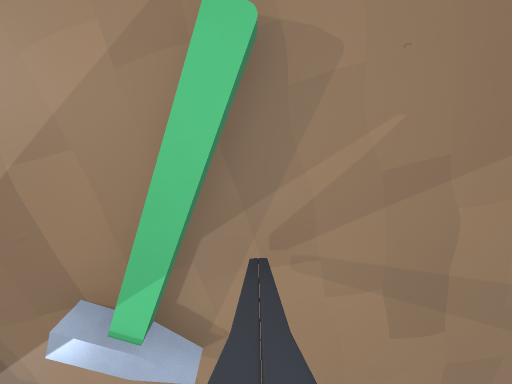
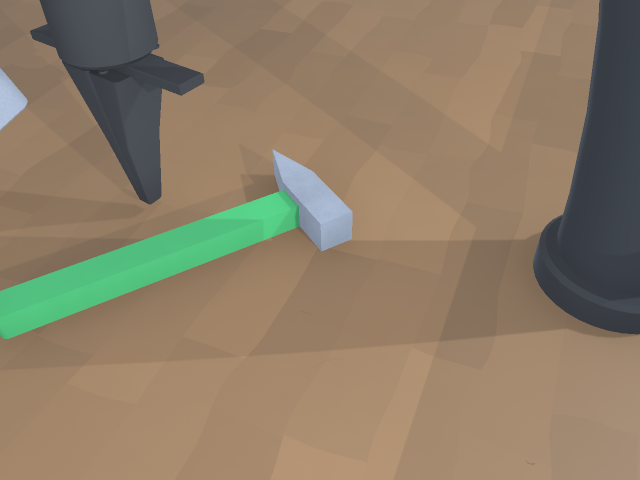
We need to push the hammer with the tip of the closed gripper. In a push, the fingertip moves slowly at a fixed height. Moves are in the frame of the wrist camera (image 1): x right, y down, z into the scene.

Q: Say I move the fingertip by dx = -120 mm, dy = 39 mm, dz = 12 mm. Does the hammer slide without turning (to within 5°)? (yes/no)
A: no

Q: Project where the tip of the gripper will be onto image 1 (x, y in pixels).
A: (73, 318)

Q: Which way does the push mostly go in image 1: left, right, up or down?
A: left

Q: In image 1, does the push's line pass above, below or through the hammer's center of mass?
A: Above it

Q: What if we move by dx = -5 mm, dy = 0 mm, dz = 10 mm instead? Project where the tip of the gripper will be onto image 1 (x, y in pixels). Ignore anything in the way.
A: (250, 259)

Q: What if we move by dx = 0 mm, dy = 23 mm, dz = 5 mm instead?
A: (258, 299)

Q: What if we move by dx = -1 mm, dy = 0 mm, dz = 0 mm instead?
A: (256, 265)
